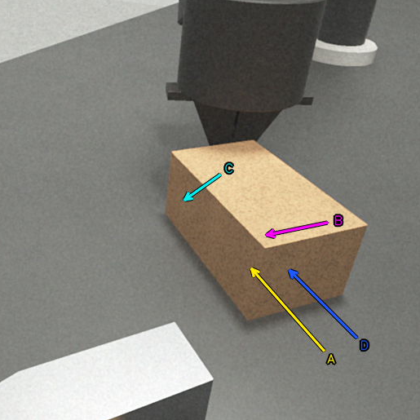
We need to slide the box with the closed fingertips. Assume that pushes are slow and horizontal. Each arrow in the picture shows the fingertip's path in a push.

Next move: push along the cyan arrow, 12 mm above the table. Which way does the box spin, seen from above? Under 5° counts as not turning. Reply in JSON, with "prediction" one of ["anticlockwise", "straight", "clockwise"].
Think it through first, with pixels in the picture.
The push goes from [219, 175] to [184, 199].
In the picture, it goes mostly left.
The center of mass is at [251, 218]. Projected to the push's height, it's at [247, 233].
The push's line passes above the center of mass.
Pushing left, above the center of mass, turns it counterclockwise.
Answer: {"prediction": "anticlockwise"}
